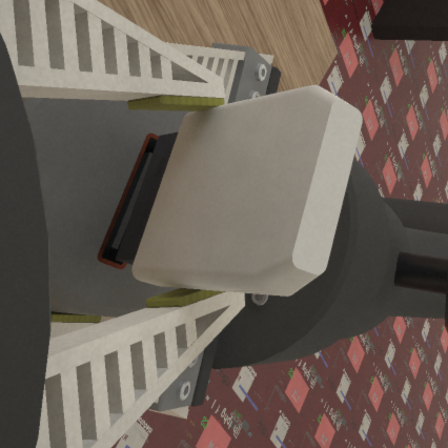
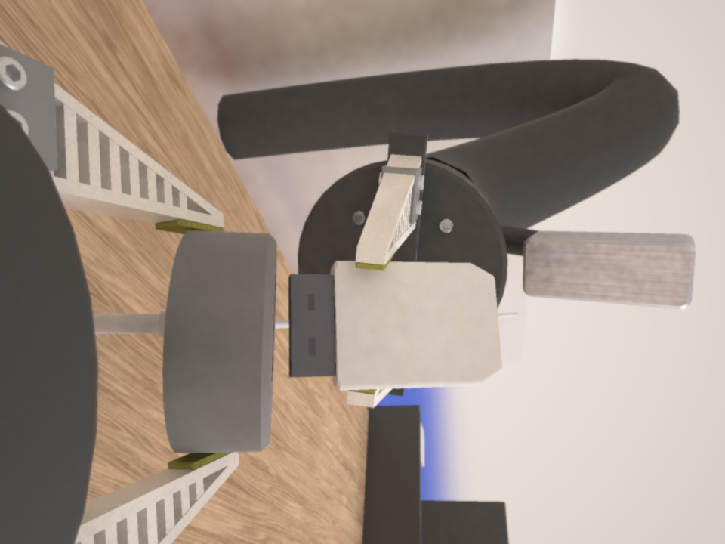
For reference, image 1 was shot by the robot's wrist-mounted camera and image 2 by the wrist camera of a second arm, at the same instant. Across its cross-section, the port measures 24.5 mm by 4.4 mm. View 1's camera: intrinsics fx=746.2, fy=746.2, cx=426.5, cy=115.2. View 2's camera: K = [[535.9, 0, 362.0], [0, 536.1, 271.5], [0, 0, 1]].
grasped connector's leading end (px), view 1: (146, 199)
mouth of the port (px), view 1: (136, 199)
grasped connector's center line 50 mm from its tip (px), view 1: (319, 185)
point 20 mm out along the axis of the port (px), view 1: (199, 193)
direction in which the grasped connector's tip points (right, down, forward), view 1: [-0.74, 0.11, 0.67]
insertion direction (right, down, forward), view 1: [-0.78, 0.12, 0.61]
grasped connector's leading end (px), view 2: (289, 325)
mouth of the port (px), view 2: (273, 325)
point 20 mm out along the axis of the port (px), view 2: (357, 327)
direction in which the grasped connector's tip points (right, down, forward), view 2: [-0.98, -0.01, -0.21]
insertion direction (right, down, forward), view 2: [-0.99, -0.03, -0.14]
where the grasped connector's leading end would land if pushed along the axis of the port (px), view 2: (273, 325)
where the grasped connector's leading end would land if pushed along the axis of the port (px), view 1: (136, 199)
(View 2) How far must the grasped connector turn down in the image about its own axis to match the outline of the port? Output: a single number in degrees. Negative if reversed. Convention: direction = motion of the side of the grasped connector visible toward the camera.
-4
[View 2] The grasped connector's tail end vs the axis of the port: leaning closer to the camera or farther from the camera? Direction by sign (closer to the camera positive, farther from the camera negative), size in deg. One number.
-4
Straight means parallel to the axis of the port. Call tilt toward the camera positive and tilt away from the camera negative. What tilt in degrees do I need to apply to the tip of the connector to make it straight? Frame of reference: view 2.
-4°
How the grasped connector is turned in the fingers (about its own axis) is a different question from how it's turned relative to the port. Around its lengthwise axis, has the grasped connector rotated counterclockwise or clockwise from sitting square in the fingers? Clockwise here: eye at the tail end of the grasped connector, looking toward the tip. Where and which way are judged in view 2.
clockwise
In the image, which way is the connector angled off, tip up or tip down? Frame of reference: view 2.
Tip down
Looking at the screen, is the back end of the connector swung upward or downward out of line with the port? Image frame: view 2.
upward
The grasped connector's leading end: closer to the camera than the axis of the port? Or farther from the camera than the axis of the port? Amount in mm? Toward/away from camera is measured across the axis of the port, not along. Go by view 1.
closer, 0.1 mm
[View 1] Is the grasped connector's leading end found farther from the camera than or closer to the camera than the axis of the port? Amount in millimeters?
closer, 0.1 mm
